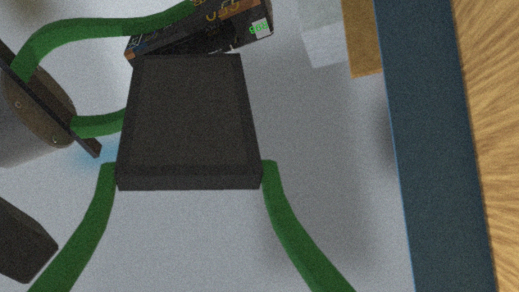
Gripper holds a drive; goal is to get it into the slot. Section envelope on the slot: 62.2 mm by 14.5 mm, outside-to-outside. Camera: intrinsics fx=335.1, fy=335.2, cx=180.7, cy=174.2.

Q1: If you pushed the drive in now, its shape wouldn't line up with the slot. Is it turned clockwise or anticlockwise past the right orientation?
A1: It's turned clockwise past it.

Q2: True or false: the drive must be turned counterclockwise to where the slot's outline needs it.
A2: True

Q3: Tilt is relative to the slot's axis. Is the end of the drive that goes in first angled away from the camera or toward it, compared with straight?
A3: away

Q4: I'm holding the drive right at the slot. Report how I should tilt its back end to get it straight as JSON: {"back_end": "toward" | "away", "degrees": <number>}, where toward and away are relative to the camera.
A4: {"back_end": "away", "degrees": 4}

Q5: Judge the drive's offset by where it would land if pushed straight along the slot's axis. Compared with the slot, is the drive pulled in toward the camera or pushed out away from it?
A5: Pushed out

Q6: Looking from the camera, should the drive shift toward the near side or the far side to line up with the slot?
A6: Near side

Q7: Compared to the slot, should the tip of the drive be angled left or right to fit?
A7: Right.

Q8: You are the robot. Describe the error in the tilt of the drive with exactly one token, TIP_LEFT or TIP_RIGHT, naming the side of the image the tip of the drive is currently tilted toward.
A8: TIP_LEFT

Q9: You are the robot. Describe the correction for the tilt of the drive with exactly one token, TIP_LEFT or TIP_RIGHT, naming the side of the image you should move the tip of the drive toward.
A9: TIP_RIGHT

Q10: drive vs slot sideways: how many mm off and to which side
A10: 3.4 mm, right

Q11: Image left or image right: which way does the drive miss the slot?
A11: Image right

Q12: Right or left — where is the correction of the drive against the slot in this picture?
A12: Left
